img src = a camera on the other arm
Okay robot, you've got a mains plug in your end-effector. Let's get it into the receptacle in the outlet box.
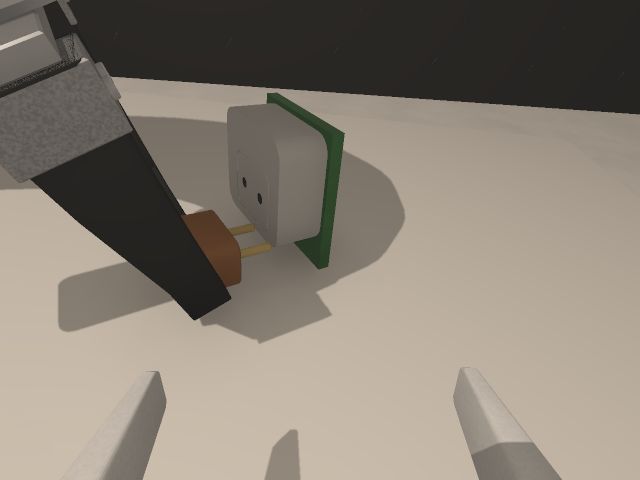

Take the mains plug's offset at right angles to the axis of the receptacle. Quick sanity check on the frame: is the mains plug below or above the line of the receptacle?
Below
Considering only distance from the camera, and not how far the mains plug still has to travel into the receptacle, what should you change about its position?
Move it farther from the camera
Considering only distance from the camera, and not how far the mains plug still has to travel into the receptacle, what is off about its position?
It is too close to the camera
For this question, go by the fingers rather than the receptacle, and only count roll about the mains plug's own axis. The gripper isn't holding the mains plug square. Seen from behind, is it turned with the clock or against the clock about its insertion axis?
It's turned against the clock.
